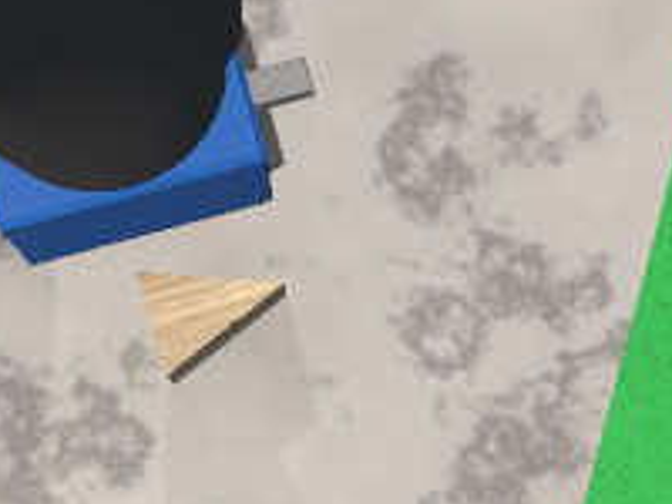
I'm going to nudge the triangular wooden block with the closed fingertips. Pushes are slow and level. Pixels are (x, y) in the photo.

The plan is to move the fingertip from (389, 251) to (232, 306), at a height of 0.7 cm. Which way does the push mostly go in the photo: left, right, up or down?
left

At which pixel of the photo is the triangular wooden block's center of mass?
(198, 316)

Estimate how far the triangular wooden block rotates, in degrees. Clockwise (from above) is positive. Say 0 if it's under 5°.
0
